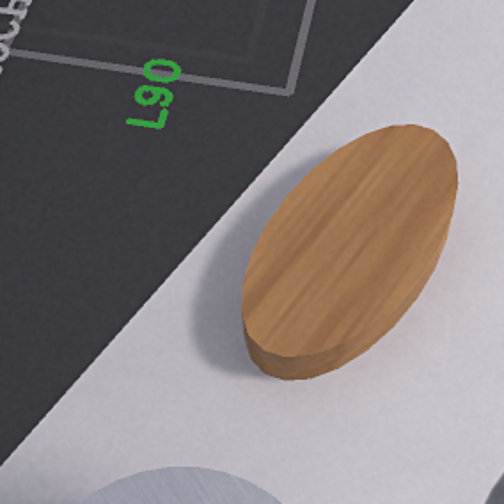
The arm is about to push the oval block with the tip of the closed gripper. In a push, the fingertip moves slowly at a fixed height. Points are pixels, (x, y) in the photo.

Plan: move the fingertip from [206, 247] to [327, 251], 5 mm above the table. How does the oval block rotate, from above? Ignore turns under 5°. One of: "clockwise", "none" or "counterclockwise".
none
